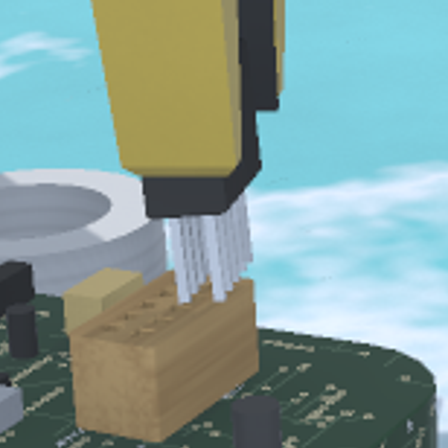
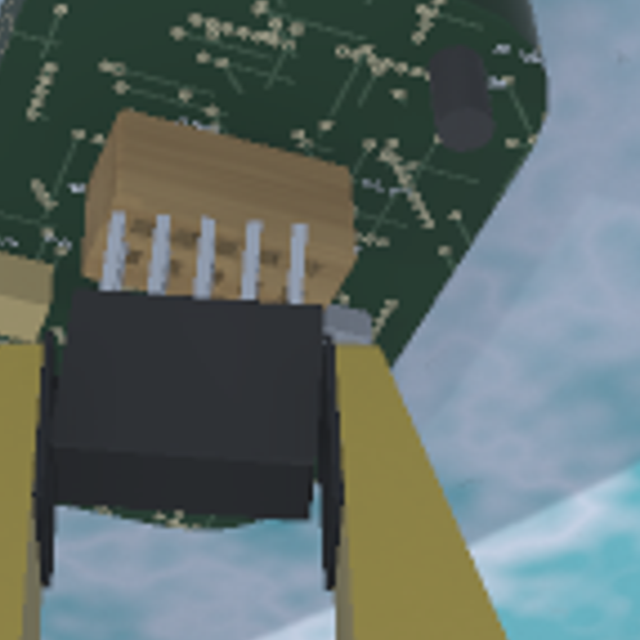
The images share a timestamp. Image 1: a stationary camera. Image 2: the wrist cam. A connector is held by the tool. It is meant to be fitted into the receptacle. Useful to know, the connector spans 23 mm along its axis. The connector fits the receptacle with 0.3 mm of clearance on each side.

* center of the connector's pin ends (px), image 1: (217, 281)
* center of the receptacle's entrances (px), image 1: (163, 306)
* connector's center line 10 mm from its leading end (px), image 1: (205, 184)
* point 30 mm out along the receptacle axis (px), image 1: (142, 17)
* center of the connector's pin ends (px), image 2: (208, 237)
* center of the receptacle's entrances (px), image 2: (219, 264)
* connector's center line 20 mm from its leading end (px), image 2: (185, 449)
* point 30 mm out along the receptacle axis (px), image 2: (222, 570)
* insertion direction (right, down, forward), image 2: [-0.01, -0.69, 0.73]
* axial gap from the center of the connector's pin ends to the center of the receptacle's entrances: 2.4 mm
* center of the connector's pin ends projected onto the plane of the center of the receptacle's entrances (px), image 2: (208, 215)
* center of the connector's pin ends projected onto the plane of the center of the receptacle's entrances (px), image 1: (218, 303)

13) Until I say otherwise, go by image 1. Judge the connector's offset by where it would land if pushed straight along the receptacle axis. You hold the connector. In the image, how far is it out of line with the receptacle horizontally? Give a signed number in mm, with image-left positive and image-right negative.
-5.6 mm

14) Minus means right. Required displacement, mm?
5.6 mm

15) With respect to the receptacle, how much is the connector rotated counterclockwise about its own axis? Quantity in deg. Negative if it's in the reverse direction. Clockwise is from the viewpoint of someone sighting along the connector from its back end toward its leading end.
19

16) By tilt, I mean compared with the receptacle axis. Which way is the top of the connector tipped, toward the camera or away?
away
